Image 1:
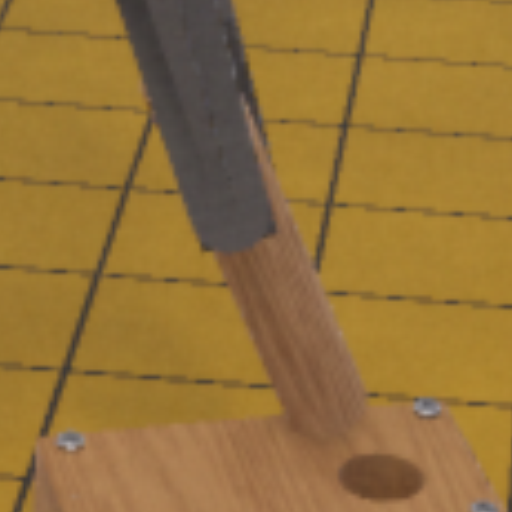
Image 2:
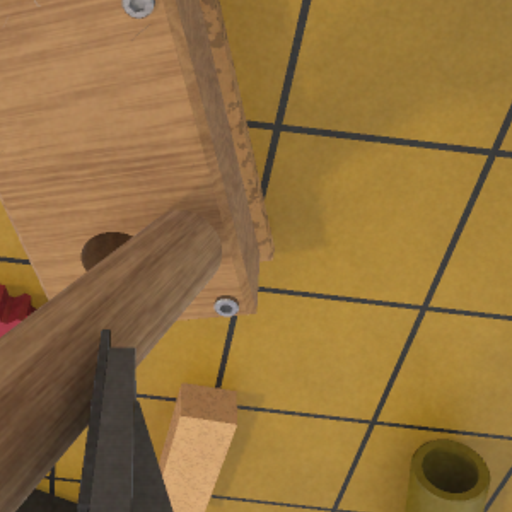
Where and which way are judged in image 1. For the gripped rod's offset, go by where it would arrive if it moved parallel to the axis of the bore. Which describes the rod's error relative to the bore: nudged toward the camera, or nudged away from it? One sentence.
It's nudged away from the camera.
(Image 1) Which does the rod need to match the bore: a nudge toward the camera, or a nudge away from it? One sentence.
It needs a nudge toward the camera.
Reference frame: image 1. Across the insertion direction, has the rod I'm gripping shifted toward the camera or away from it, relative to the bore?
It has shifted away from the camera.
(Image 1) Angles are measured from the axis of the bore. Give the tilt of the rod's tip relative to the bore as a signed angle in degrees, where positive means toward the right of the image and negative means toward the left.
+20°
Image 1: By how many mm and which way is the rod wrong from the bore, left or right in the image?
11 mm left
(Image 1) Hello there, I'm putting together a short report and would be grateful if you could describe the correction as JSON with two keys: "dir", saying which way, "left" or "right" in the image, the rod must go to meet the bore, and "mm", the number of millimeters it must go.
{"dir": "right", "mm": 11}
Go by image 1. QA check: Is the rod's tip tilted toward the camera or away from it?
The tip is tilted 15° away from the camera.
